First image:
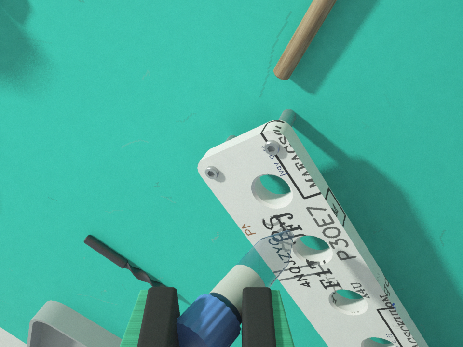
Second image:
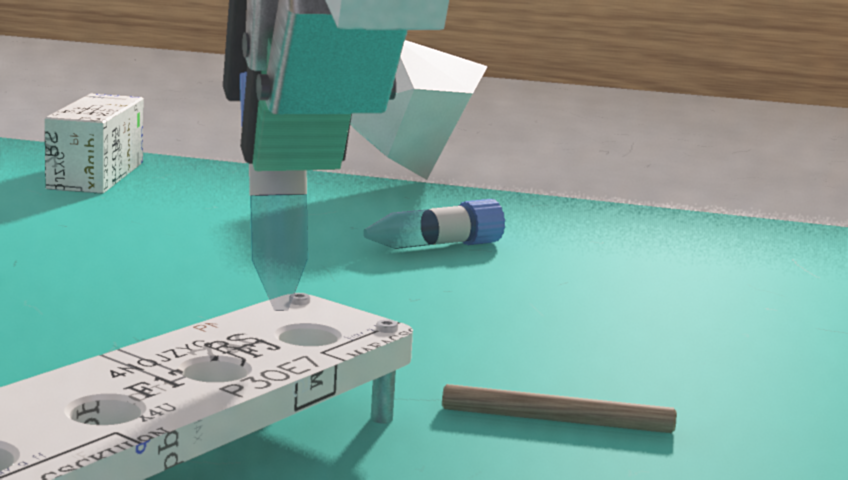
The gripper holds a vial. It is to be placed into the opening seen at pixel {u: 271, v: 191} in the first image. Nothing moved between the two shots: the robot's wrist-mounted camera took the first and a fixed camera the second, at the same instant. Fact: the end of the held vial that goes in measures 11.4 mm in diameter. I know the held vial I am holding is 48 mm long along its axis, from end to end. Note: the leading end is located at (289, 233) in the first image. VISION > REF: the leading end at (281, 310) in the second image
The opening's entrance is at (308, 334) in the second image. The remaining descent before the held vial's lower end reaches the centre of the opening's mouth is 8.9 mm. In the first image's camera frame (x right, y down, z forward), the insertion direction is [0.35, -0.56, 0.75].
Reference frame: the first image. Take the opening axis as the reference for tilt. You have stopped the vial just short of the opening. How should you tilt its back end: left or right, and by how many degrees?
Right, 15.7°

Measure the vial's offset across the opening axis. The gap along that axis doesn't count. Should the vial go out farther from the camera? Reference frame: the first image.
No

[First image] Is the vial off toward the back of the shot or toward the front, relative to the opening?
Toward the back
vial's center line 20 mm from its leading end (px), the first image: (255, 273)
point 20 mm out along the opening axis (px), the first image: (253, 232)
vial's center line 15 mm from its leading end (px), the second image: (279, 236)
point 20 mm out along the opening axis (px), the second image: (311, 243)
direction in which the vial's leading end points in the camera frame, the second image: [0.02, 1.00, 0.01]
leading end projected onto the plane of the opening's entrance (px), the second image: (279, 351)
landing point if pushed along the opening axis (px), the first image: (296, 215)

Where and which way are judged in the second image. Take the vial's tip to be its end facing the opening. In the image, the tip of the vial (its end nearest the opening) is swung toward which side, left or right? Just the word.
right

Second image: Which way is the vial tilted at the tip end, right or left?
Right
